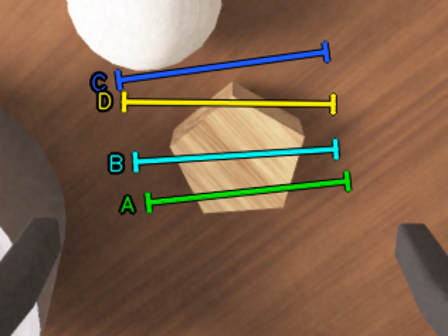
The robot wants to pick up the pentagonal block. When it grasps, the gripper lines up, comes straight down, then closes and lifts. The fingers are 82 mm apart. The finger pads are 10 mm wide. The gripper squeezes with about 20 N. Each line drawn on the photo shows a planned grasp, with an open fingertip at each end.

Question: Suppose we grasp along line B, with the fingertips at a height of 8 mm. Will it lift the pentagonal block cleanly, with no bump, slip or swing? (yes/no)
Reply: yes
